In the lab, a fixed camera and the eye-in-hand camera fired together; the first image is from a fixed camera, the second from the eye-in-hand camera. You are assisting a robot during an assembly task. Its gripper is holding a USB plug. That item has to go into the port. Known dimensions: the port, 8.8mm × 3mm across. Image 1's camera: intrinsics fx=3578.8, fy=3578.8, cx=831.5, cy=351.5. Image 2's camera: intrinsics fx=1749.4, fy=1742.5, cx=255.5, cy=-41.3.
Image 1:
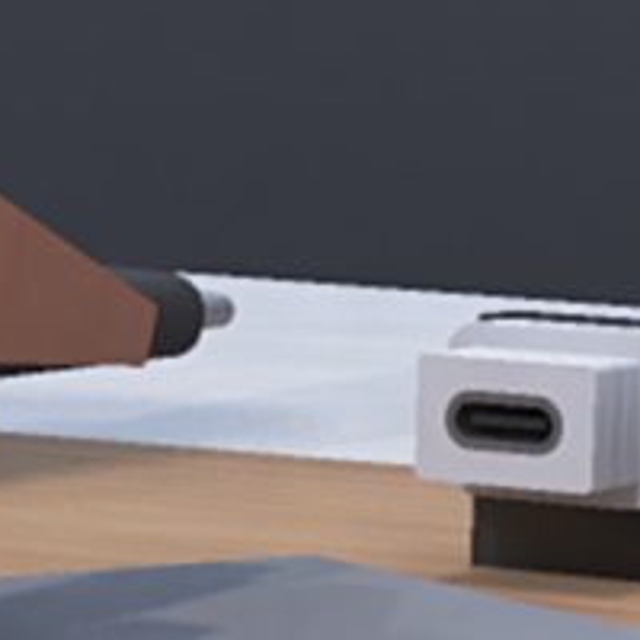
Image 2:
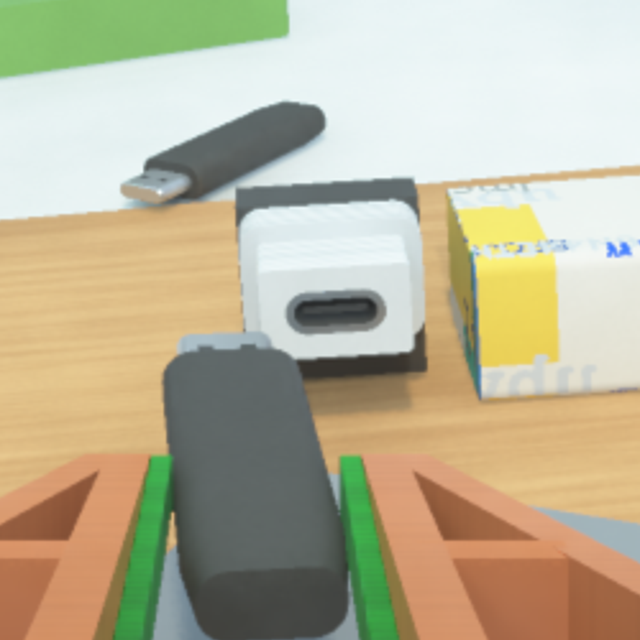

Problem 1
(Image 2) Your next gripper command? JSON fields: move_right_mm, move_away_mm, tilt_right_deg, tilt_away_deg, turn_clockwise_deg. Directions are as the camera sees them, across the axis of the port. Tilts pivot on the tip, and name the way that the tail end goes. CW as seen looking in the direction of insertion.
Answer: {"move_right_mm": 10.7, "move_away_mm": 9.5, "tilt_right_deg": -5, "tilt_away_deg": 0, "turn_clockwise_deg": -4}
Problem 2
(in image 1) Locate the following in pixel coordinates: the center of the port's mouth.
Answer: (503, 422)
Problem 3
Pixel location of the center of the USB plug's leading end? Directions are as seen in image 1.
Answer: (184, 305)
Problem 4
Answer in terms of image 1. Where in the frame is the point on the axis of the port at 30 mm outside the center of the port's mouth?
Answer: (294, 454)
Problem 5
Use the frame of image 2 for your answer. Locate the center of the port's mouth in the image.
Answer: (335, 311)
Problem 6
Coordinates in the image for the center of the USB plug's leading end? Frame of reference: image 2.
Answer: (224, 345)
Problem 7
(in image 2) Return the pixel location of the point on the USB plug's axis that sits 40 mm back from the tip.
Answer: (270, 597)
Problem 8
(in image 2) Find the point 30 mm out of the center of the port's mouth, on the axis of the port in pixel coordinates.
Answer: (351, 449)
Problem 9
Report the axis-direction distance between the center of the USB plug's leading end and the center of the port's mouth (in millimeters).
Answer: 29 mm
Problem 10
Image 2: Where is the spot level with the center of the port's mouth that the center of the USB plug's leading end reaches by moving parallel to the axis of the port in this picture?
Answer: (229, 229)
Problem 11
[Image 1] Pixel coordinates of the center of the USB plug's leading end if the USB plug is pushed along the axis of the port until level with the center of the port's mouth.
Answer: (391, 288)
